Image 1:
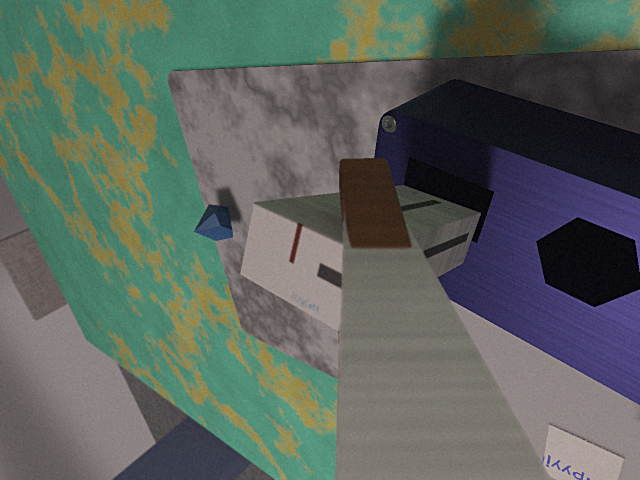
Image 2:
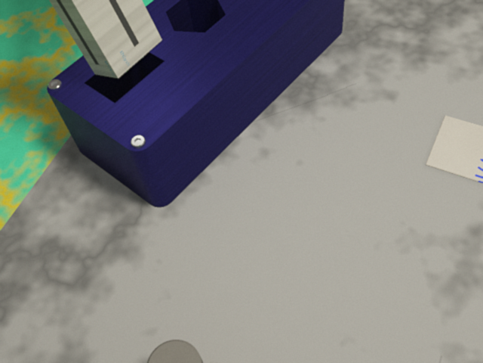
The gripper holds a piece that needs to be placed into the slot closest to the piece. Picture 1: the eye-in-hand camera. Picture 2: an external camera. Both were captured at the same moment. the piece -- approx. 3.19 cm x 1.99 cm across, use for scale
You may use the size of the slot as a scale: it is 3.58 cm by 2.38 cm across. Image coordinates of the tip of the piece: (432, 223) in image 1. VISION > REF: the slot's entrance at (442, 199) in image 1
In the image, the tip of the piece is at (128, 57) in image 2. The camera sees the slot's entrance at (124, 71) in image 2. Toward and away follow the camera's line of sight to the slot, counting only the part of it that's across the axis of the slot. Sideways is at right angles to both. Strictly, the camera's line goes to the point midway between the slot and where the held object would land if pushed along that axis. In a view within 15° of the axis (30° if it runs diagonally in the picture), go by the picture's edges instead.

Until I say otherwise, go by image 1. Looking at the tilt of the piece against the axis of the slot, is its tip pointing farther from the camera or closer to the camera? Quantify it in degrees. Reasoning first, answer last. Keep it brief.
Tip at (432, 223)
50 mm back along its center line: (367, 242)
If it were straight, that would be at (353, 290)
The difference has a component of 33.4 px closer to the camera
At about 2.11 px/mm, that's 33.4 / 2.11 = 15.8 mm
Its rear end leans asin(15.8 / 50) = 18° that way, so its tip points farther from the camera
So: 18 deg farther
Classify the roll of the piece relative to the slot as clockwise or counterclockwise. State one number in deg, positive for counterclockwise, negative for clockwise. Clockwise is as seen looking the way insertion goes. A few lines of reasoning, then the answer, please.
Across its tip, its midline runs from (424, 246) to (440, 198)
Matched to the slot, that would run from (423, 246) to (442, 199)
So it's rolled about 4° counterclockwise
So: +4
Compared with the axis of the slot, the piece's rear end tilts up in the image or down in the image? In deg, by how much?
10 deg up
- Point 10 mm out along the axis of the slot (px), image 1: (430, 210)
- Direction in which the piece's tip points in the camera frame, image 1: [0.58, -0.14, 0.80]
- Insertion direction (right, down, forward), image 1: [0.65, -0.45, 0.62]
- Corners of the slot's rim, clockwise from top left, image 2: (83, 83), (133, 42), (164, 61), (114, 103)
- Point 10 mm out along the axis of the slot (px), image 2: (119, 57)
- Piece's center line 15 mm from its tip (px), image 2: (114, 31)
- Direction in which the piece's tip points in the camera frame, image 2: [0.35, 0.70, 0.62]
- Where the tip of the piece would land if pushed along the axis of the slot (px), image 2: (134, 72)
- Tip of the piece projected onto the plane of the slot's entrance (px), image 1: (446, 211)
